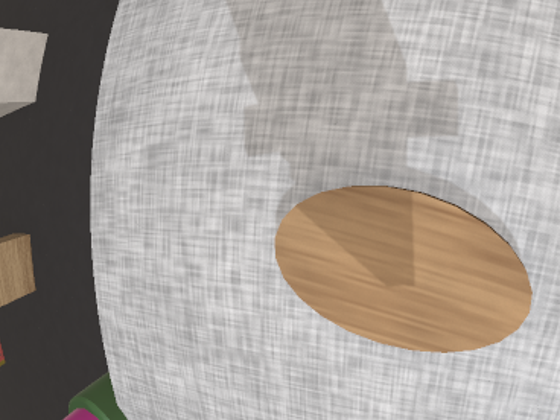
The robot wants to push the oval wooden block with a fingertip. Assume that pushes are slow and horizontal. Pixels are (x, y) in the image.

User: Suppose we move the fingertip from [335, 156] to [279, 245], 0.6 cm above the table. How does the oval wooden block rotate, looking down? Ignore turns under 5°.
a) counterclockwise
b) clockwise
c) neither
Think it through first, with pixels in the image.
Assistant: In the image, it goes mostly down.
The center of mass is at [400, 268].
The push's line passes left of the center of mass.
Pushing down, left of the center of mass, turns it counterclockwise.
Answer: a
